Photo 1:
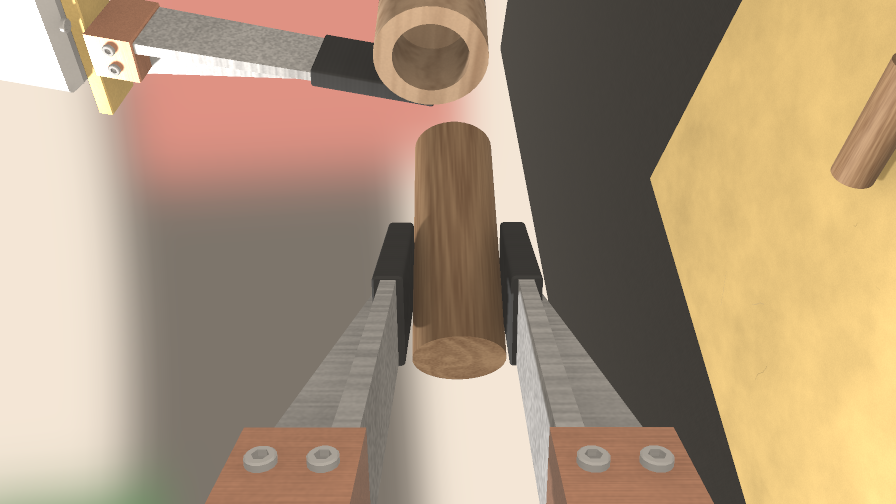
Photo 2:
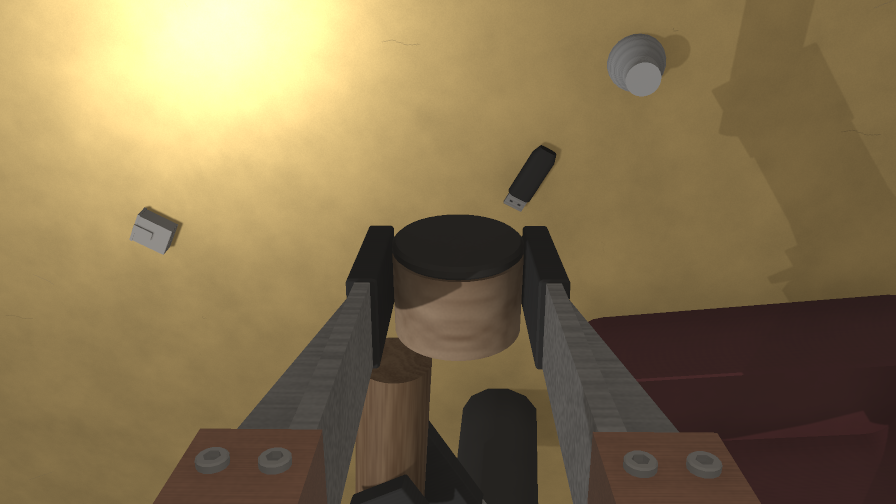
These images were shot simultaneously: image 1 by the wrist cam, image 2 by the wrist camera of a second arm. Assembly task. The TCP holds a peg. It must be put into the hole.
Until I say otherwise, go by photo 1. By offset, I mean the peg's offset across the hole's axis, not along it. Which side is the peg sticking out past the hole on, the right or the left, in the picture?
right

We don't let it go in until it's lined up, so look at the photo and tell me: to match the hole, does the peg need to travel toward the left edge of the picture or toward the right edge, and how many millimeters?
Toward the left edge, 7 mm

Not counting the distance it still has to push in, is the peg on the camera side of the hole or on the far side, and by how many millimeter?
On the far side, 21 mm.

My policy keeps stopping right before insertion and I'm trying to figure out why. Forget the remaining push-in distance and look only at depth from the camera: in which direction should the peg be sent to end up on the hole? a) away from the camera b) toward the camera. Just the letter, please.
b

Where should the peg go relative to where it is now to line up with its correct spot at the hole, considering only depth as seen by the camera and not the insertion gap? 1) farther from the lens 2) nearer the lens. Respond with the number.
2

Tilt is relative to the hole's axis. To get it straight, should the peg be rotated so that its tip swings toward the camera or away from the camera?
Away from the camera
